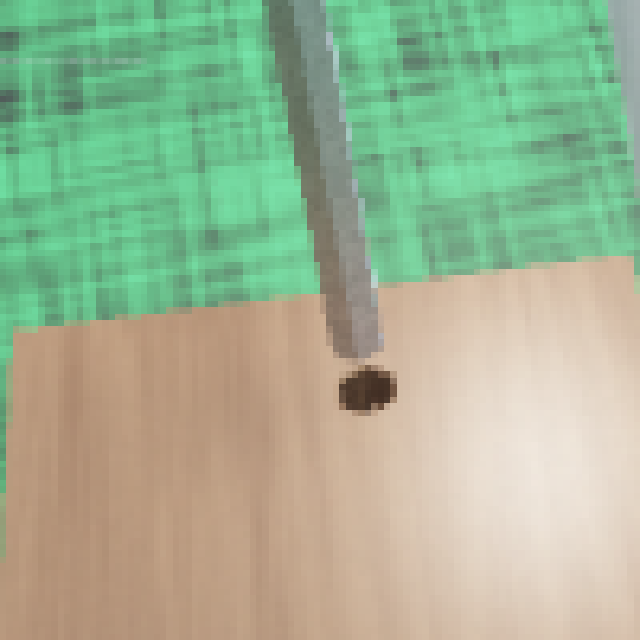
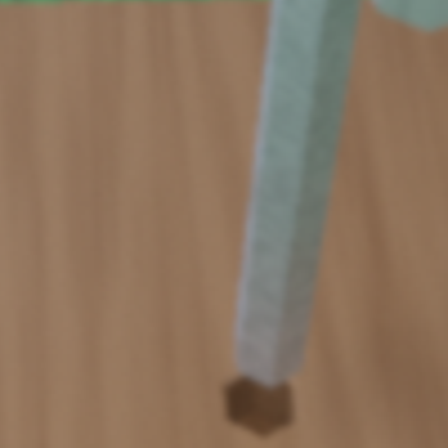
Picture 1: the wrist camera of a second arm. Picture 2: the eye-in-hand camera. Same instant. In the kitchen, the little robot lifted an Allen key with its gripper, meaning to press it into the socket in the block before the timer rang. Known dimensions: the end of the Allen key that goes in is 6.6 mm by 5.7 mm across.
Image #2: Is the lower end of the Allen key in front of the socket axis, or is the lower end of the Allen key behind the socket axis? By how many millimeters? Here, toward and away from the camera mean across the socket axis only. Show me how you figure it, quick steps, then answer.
Image #2: bottom at (267, 356), socket at (261, 399)
Image #1: bottom at (358, 343), socket at (366, 389)
Let g be the gap along the axis, d the offset away from image #2's camera, and s the offset to the right in image #2
s ≈ 0.1 mm
In image #2 it looks 3.7 mm out along the axis: 0.53 g + 0.85 d = 3.7
In image #1 it looks 5.4 mm out along the axis: 0.62 g - 0.75 d + 0.23 s = 5.4
Solving: g = 7.9 mm, d = -0.6 mm
Answer: 0.6 mm in front
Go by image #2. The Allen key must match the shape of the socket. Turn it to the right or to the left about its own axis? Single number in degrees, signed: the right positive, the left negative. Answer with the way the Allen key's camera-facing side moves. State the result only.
1
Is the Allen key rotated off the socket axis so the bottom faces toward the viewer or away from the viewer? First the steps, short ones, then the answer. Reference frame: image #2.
If it were straight, the Allen key would be seen about 33° from end-on
It's seen about 31° from end-on
Its top leans 33 - 31 = 2° toward the viewer, so its bottom points away from the viewer
Answer: Away
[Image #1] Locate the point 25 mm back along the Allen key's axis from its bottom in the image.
(330, 192)
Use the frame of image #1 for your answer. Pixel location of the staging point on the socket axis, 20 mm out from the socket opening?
(345, 281)
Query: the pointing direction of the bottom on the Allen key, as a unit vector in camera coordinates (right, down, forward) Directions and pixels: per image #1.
[-0.02, 0.69, 0.72]
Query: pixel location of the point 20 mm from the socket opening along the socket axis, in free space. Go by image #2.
(277, 269)
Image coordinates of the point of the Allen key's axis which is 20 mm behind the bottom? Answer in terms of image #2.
(285, 225)
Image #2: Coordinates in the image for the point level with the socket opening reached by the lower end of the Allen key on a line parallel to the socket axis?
(261, 406)
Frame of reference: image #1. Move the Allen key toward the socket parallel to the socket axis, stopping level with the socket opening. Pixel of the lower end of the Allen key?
(366, 385)
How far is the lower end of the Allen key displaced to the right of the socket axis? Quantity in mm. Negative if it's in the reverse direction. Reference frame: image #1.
0.1
